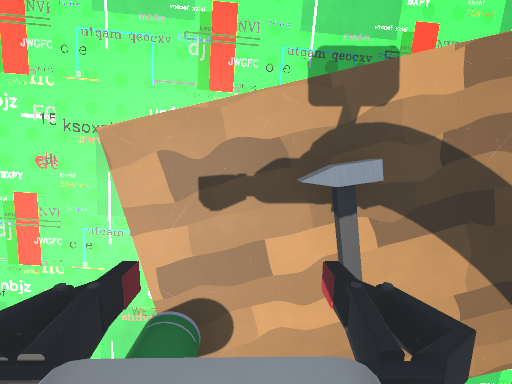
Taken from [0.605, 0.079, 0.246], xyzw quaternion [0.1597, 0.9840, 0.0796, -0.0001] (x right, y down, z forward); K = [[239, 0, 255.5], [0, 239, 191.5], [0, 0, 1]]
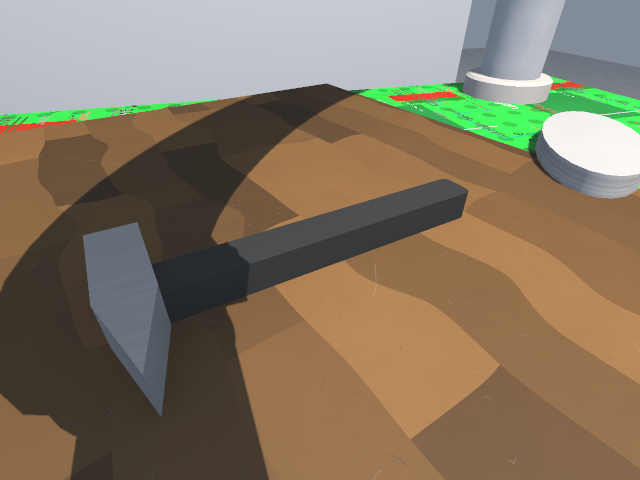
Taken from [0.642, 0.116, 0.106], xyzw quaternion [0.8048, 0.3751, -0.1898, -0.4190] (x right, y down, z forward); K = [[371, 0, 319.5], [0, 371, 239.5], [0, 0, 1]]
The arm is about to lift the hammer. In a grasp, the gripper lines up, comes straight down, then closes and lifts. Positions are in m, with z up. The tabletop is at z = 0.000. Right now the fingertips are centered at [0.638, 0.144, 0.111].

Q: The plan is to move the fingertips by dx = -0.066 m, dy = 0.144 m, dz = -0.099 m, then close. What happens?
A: It swings in the fingers, since they grip too far from its center of mass.

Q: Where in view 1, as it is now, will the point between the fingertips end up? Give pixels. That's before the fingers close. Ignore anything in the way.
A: [339, 327]

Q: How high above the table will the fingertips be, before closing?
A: 0.013 m

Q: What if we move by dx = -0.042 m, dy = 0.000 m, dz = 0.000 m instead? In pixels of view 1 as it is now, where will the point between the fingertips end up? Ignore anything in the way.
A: [297, 254]

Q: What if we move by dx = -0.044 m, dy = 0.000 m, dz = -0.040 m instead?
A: [291, 231]

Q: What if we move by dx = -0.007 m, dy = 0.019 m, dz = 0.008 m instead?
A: [253, 307]

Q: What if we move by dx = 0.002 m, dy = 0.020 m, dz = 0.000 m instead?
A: [239, 306]

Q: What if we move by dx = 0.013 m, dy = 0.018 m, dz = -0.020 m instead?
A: [225, 289]

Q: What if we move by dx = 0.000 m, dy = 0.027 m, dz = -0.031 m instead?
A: [247, 286]

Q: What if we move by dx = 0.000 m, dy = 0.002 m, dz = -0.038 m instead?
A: [236, 252]

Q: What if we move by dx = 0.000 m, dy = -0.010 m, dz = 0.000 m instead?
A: [226, 261]
